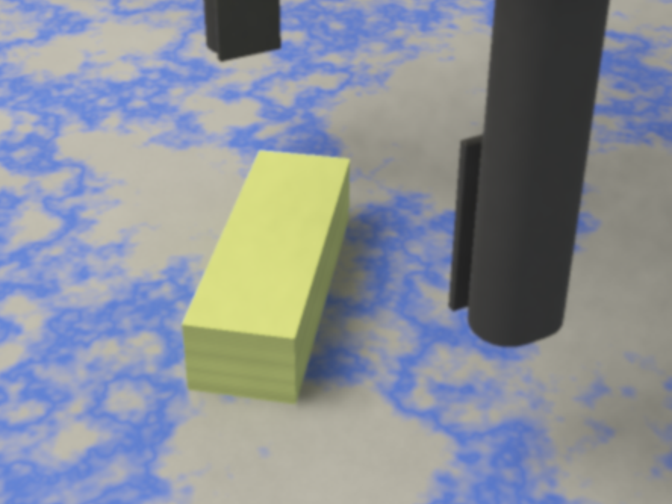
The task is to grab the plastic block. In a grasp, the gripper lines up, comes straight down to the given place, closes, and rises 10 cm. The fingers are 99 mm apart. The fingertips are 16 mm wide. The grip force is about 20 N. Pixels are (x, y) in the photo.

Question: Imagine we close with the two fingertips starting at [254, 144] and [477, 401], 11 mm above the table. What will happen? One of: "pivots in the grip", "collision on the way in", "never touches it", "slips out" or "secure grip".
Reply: secure grip
